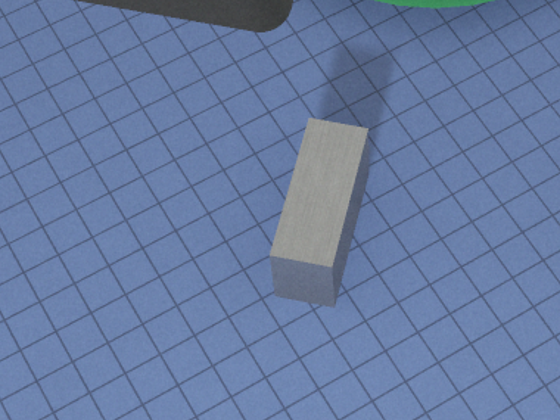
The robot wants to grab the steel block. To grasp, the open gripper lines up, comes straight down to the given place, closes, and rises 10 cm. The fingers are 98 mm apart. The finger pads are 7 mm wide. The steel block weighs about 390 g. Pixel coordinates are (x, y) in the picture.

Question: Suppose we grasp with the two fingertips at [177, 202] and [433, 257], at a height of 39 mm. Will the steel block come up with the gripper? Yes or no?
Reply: No
